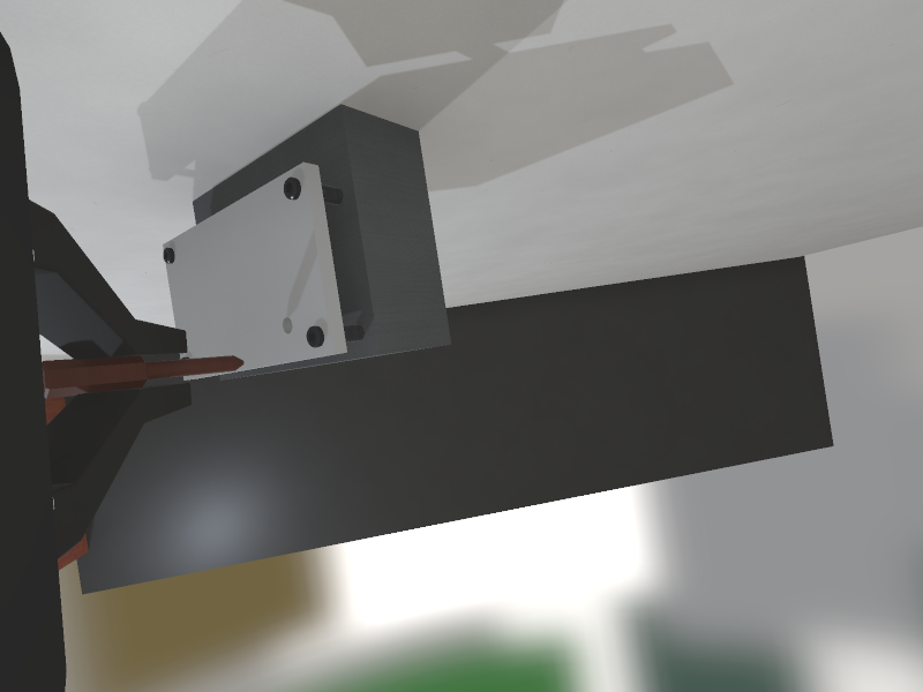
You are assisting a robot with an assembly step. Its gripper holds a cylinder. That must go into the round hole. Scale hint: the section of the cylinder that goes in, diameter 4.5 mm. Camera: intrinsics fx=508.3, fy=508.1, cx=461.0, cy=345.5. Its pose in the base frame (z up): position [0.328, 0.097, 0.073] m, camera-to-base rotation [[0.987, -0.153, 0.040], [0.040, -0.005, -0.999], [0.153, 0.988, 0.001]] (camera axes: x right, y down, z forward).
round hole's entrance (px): [287, 325]
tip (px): [242, 362]
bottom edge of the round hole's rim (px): [288, 333]
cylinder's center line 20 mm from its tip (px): [167, 369]
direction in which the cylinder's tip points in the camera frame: [0.64, -0.06, 0.76]
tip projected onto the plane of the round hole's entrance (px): [271, 358]

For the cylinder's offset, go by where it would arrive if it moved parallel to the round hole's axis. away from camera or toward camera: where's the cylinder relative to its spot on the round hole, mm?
away from camera, 10.3 mm

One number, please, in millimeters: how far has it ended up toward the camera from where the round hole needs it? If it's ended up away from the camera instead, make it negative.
-10.3 mm

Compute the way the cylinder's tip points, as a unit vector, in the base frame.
[0.67, -0.74, 0.04]

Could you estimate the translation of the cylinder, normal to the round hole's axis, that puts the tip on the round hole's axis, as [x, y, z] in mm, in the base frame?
[8.3, 7.1, -8.6]

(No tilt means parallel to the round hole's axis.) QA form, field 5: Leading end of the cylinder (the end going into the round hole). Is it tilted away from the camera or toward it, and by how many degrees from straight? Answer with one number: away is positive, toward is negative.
-2°

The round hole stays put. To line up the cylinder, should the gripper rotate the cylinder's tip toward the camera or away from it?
Rotate the tip 2° away from the camera.

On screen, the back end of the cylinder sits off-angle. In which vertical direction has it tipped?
Up

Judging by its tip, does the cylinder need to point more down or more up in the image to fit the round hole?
up

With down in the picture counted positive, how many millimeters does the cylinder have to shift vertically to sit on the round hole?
-9.3 mm

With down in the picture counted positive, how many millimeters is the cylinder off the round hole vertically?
9.3 mm
